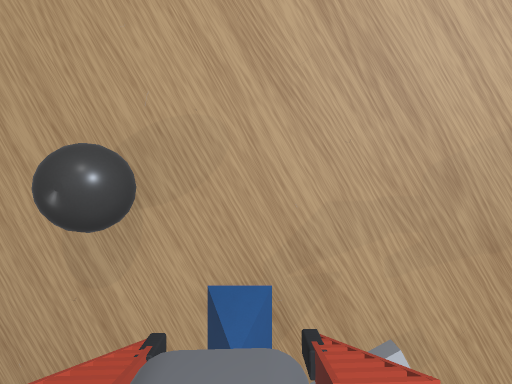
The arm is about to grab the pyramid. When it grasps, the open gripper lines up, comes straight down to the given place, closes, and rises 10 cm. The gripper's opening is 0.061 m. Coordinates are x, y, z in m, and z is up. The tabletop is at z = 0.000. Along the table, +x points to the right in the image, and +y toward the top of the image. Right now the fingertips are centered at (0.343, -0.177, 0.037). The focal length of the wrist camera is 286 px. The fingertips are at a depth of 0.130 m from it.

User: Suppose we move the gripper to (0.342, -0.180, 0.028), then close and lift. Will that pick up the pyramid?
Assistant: Yes
